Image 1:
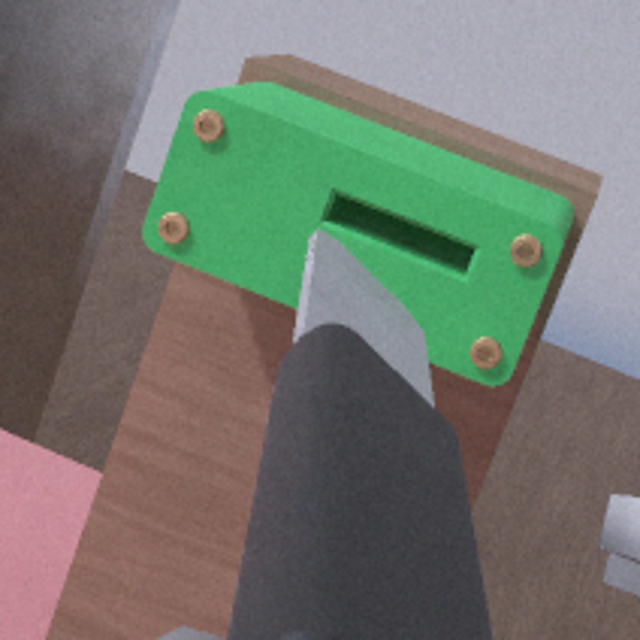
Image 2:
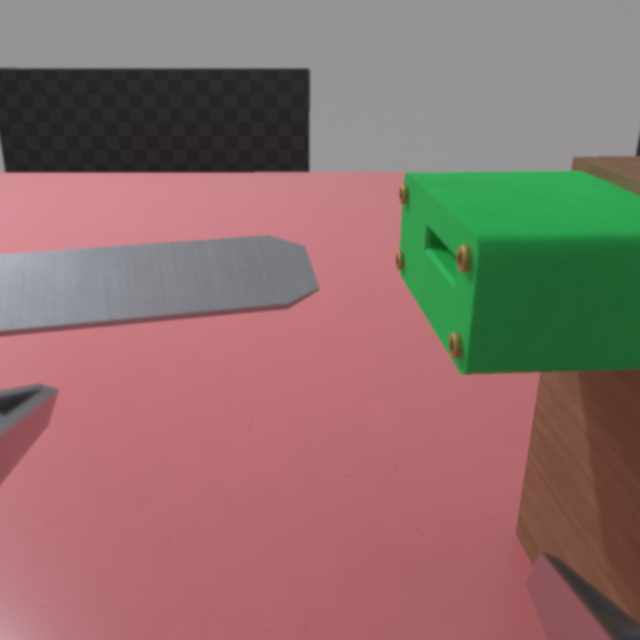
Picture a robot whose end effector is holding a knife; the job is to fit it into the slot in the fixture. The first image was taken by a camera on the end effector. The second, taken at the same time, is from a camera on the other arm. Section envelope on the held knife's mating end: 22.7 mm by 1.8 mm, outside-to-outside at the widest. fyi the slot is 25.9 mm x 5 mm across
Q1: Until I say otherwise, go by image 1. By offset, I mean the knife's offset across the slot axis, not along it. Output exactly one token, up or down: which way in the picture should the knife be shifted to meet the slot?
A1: up

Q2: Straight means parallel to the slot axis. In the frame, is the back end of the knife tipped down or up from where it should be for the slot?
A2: down

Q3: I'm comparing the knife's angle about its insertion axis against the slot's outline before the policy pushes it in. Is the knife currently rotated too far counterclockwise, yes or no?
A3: No.

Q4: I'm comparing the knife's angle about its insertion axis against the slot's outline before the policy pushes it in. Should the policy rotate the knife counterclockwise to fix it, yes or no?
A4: Yes.

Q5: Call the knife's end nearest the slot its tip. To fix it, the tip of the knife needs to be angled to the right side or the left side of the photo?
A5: It needs to be angled to the right side.

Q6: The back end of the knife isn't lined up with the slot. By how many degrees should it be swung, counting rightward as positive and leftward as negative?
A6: -9°

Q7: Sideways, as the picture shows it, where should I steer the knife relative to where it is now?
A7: Further right

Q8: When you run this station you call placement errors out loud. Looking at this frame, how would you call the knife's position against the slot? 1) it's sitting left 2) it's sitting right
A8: 1

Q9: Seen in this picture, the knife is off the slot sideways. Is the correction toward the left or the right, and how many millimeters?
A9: Toward the right, 1.0 mm
